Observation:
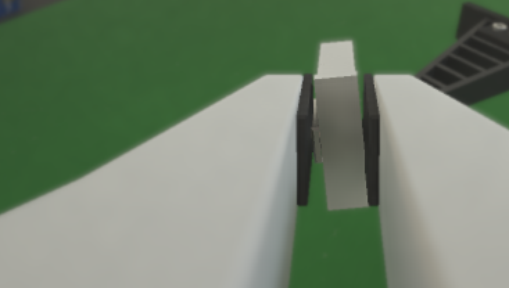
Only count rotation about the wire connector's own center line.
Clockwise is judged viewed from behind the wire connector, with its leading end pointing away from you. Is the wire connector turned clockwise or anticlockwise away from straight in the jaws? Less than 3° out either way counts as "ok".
anticlockwise
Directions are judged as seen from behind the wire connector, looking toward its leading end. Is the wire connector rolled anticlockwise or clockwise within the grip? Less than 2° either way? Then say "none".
anticlockwise
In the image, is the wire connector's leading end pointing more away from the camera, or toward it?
away
